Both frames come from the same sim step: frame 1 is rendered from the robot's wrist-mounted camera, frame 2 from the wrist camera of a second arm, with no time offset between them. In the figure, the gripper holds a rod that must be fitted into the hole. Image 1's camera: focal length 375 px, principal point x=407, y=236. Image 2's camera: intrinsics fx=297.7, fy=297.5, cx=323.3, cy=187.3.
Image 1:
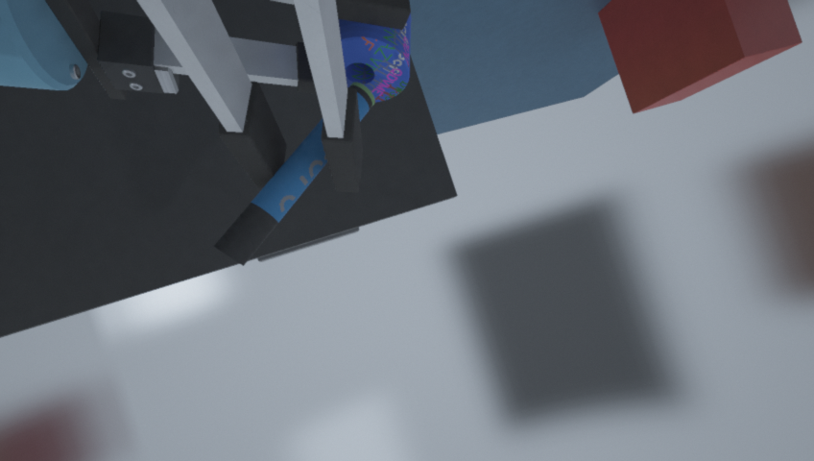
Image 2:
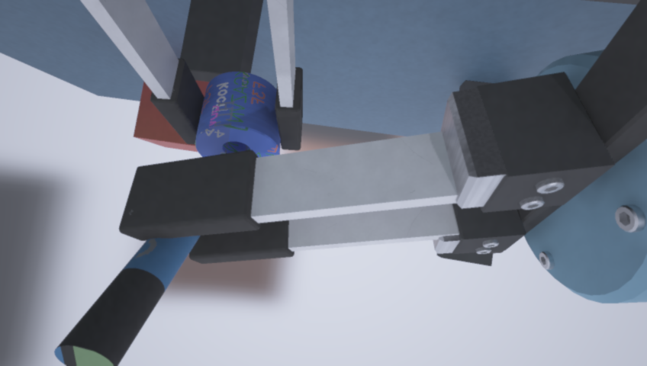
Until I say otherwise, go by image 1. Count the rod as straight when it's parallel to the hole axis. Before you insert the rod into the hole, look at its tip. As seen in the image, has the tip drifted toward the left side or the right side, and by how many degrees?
The right side, 30 degrees
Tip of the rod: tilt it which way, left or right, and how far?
30° to the left
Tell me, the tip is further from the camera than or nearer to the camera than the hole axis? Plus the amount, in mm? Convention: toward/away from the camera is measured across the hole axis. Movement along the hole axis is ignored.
further, 3.6 mm
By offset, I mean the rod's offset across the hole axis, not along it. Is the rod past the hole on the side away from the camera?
Yes
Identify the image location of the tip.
x=363, y=94
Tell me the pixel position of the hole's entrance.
x=359, y=73
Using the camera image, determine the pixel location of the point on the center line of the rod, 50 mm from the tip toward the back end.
x=284, y=189
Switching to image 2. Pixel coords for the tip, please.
x=228, y=165
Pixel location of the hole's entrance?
x=236, y=149
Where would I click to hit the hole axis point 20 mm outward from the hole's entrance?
x=231, y=191
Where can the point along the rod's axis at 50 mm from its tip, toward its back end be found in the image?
x=165, y=251
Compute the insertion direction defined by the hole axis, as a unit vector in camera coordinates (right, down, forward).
[-0.03, -0.89, 0.45]
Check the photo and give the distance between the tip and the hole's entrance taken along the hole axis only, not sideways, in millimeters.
6.4 mm
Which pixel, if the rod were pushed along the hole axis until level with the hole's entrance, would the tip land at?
x=229, y=152
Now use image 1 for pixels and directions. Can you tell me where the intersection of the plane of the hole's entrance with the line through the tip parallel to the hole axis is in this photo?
x=364, y=80
